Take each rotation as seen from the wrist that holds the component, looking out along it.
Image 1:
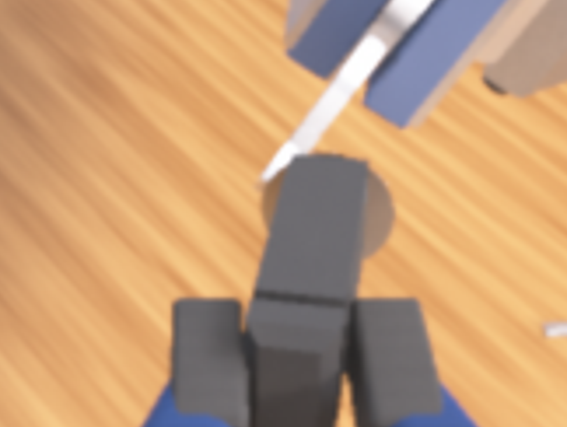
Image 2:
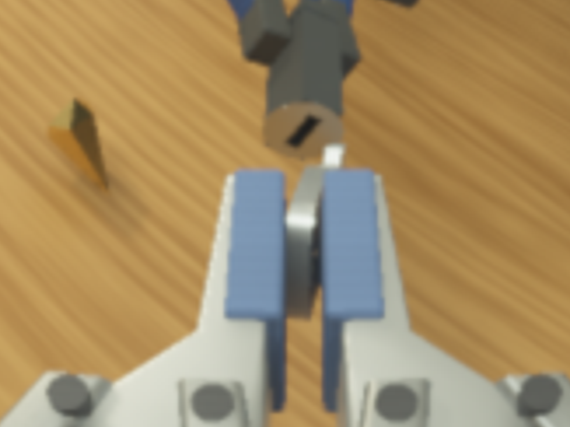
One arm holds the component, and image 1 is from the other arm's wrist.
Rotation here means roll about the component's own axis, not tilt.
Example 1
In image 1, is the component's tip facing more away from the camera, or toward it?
toward
